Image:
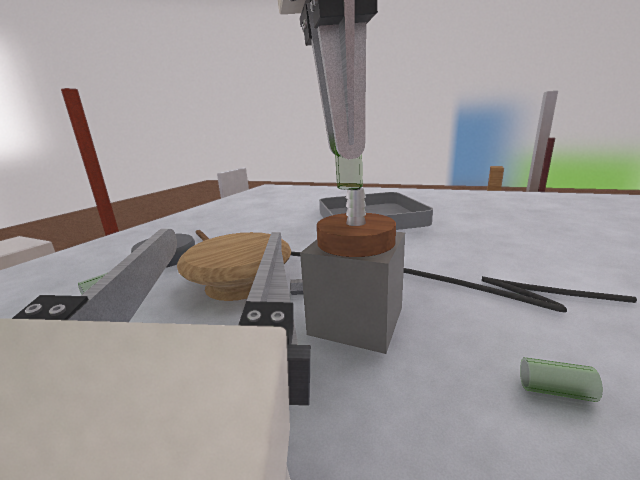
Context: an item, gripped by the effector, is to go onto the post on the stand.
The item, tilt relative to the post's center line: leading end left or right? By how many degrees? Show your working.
Leading end at [349, 186]
10 mm back along its center line: [349, 171]
If it were straight, that would be at [349, 171]
The difference has a component of 0.4 px left
At about 1.55 px/mm, that's 0.4 / 1.55 = 0.3 mm
Its tail end leans asin(0.3 / 10) = 2° that way, so its leading end points right
Answer: 2° right
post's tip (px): [355, 188]
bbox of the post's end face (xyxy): [347, 187, 363, 190]
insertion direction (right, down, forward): [0.05, 0.94, 0.34]
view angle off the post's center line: 79°
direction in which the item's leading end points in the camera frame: [0.08, 0.91, 0.40]
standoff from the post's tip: 1.1 mm
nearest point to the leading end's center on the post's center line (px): [355, 187]
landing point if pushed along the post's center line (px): [349, 188]
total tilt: 4°
